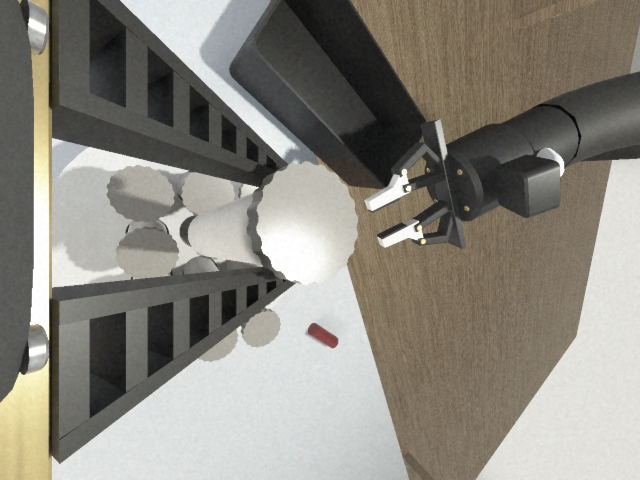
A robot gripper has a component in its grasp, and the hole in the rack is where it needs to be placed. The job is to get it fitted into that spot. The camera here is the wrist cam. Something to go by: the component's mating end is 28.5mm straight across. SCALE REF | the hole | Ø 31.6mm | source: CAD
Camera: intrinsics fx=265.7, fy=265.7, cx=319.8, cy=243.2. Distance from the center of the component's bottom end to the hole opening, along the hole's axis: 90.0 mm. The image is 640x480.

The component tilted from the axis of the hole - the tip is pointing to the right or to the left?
left
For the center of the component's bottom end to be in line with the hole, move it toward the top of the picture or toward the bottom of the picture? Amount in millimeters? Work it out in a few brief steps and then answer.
Tip at [212, 234], hole at [198, 231]
Gap along the axis ≈ 90.0 mm
Pushed straight in, it lands at [191, 213]
Its miss has a component of 19.1 px toward the top of the picture
Scale that way ≈ 1.08 px/mm
Offset = 19.1 / 1.08 = 17.7 mm
Final answer: down, 17.7 mm
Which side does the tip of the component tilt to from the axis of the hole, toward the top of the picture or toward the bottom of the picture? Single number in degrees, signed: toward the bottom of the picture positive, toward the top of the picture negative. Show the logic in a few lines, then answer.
Tip at [212, 234]
50 mm back along its center line: [239, 231]
If it were straight, that would be at [233, 256]
The difference has a component of 23.0 px toward the top of the picture
At about 2.01 px/mm, that's 23.0 / 2.01 = 11.4 mm
Its back end leans asin(11.4 / 50) = 13° that way, so its tip points toward the bottom of the picture
Final answer: +13
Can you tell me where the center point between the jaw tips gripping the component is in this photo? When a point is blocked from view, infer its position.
[294, 228]
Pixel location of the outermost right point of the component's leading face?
[232, 231]
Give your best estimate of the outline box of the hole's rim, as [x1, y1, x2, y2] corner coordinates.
[179, 215, 216, 248]
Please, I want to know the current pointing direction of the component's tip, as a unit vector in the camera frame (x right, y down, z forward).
[-0.59, 0.00, 0.81]
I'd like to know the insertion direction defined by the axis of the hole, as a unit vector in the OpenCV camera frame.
[-0.54, -0.24, 0.81]
